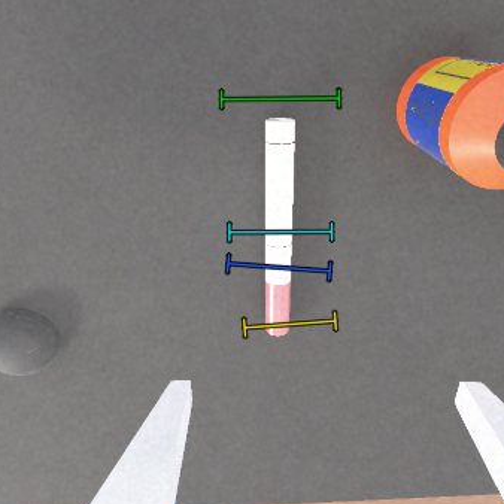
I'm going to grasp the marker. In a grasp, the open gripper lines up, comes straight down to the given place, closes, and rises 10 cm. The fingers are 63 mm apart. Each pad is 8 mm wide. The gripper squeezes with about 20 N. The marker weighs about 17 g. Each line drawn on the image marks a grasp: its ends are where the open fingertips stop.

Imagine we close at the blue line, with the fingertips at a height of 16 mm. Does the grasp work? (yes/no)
no
